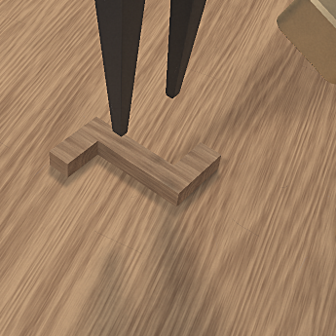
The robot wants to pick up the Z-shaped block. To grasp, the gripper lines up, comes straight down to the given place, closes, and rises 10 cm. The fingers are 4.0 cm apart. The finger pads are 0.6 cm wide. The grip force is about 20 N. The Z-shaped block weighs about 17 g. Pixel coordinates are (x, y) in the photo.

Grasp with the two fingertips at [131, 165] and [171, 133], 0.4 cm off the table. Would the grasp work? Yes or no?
No
